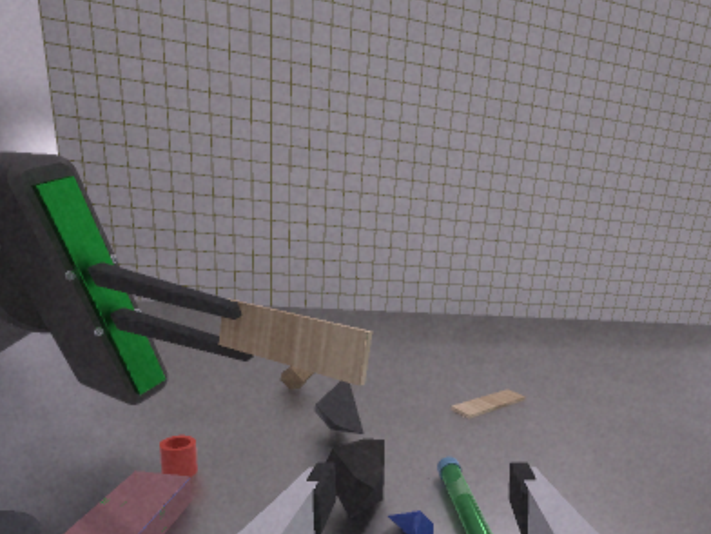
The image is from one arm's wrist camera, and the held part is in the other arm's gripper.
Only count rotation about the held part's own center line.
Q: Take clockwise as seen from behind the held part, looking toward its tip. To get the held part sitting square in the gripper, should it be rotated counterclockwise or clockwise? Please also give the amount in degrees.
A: clockwise, 28°
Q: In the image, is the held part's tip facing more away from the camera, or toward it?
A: toward
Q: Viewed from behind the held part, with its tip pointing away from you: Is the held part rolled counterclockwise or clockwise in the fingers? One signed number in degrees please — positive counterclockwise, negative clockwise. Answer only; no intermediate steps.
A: +28
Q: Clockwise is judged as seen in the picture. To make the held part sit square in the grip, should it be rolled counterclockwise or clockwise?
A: counterclockwise
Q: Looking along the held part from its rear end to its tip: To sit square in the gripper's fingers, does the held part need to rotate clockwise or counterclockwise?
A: clockwise
